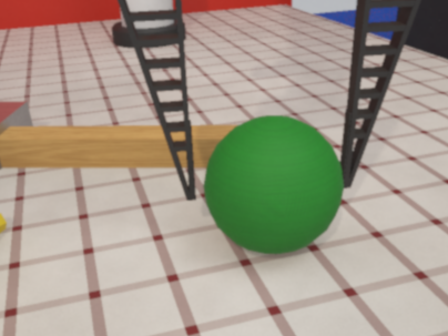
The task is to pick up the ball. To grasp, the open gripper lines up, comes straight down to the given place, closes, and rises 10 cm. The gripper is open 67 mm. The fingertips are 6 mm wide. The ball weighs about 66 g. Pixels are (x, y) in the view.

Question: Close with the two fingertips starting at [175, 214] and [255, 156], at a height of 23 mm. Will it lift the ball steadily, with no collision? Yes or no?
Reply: No
